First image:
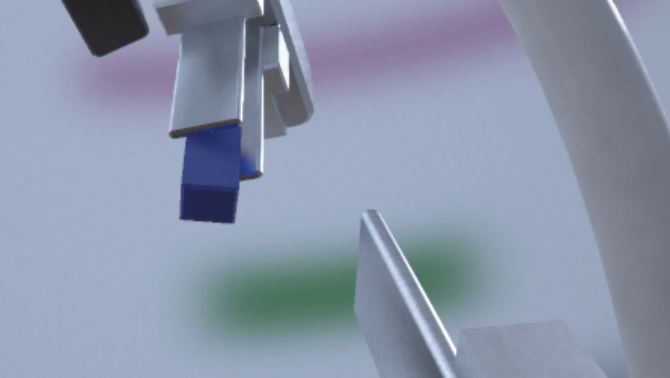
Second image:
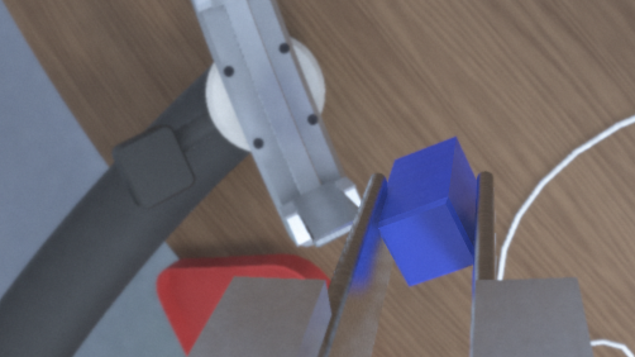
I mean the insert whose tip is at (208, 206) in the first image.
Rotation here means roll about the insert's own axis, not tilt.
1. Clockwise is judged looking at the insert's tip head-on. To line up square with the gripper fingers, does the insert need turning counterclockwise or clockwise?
Counterclockwise
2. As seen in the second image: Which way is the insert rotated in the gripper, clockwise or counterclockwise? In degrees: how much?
Counterclockwise, 21 deg
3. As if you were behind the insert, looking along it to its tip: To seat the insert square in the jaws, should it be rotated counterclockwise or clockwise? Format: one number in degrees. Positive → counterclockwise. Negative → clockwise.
-21
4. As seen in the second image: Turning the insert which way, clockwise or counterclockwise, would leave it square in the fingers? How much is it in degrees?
Clockwise, 21 deg
